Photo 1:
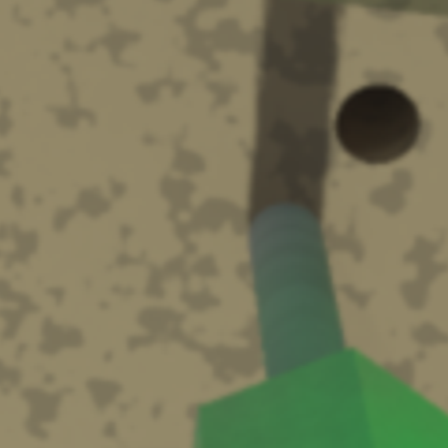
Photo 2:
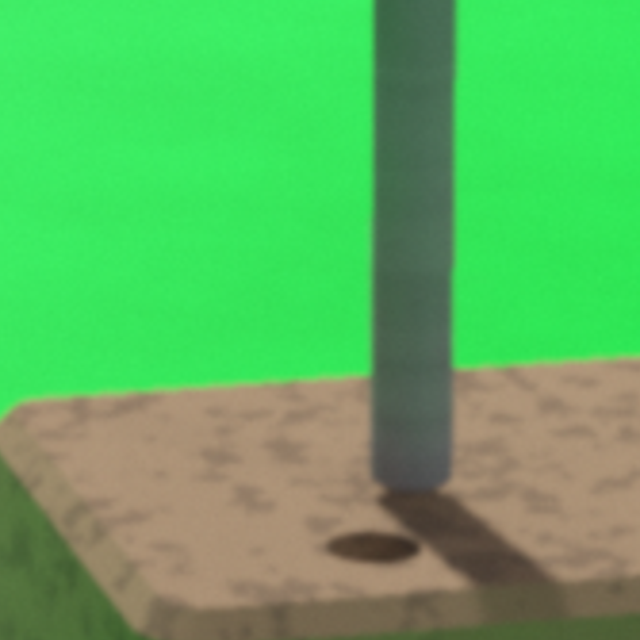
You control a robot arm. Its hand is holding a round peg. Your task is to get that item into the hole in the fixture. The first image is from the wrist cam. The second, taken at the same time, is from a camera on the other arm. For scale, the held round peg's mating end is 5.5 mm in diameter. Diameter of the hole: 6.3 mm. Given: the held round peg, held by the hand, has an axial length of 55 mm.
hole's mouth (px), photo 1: [377, 124]
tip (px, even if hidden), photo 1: [285, 236]
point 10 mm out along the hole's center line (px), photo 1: [387, 173]
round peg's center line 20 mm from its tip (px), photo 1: [304, 350]
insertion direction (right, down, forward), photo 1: [0.04, -0.31, 0.95]
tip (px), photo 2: [411, 481]
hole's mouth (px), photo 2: [373, 547]
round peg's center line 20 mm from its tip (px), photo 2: [413, 196]
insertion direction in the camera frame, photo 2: [0.02, 0.95, 0.31]
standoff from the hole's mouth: 0.0011 m
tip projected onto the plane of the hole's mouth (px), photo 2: [410, 497]
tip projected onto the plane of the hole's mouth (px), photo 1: [284, 230]

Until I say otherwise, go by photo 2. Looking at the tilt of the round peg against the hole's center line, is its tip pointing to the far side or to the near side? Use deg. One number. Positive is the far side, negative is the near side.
+1

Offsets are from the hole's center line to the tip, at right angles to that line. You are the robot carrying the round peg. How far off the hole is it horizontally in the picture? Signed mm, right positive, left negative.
+2.3 mm

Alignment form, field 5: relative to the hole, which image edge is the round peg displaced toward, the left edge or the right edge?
Right edge

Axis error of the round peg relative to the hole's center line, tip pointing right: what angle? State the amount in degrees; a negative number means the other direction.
+1

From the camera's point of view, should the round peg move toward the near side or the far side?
Toward the near side.

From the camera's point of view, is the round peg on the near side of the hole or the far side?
The far side.
